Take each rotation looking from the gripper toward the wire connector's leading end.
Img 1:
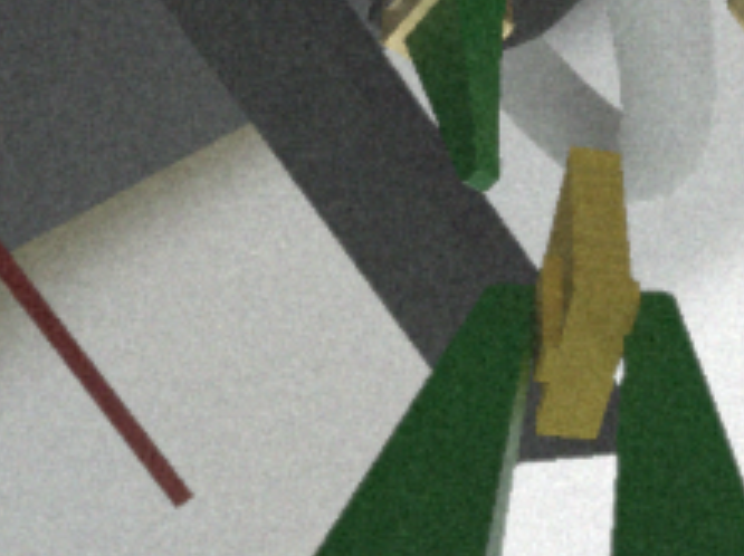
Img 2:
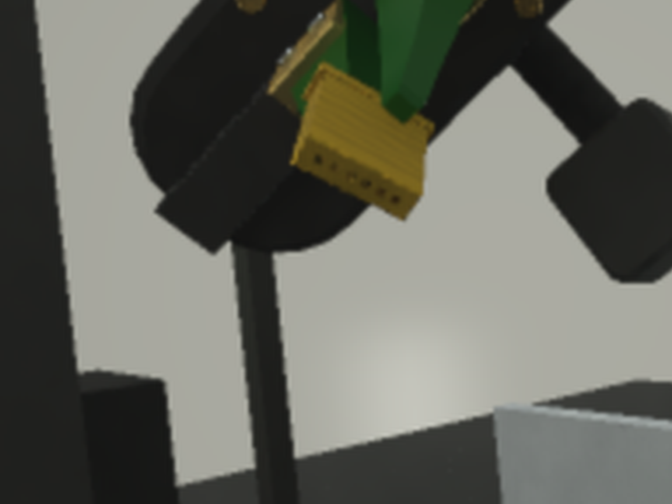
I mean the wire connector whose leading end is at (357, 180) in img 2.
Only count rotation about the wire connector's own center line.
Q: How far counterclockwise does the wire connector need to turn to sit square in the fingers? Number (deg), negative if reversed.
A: 12
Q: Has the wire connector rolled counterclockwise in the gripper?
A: no
